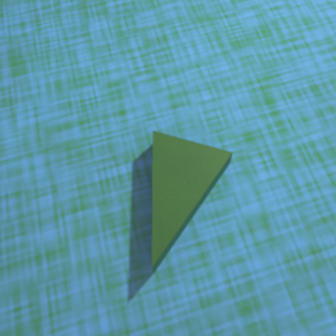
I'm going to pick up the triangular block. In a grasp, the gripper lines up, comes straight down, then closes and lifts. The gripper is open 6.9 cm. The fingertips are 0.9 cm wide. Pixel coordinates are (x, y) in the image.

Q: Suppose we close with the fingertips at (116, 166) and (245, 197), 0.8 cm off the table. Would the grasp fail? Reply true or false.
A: false
